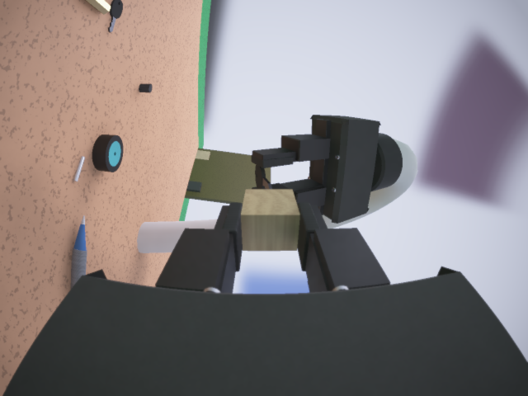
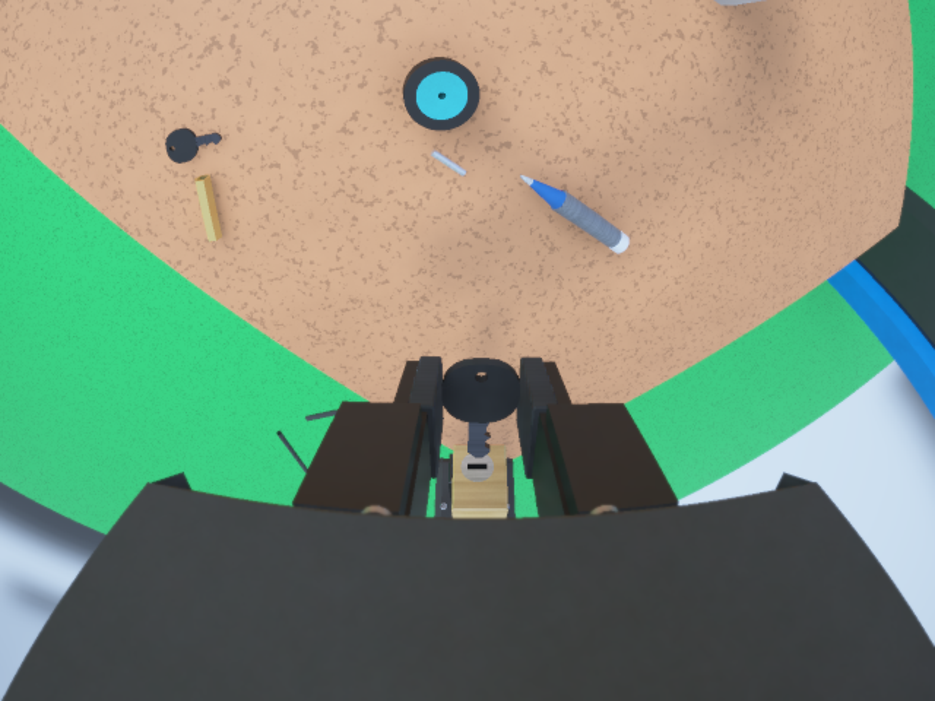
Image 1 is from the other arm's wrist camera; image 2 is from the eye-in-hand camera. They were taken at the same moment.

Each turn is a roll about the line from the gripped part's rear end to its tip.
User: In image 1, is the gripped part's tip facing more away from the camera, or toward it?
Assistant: Toward
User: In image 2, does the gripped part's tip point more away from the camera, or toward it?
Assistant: Away
